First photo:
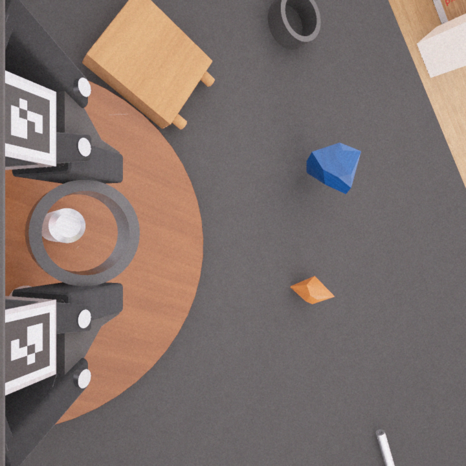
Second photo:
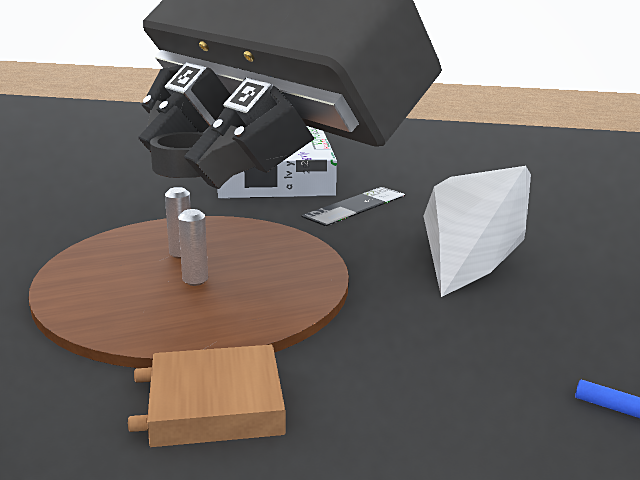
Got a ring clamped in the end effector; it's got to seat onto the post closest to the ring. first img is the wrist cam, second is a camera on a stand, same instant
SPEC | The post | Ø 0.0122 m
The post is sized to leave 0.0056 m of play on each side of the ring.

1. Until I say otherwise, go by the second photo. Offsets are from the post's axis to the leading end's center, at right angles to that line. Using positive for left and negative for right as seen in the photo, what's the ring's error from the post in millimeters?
+1.1 mm

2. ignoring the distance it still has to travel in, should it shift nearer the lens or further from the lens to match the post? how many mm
nearer the lens, 2.3 mm

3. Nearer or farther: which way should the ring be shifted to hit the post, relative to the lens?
Nearer
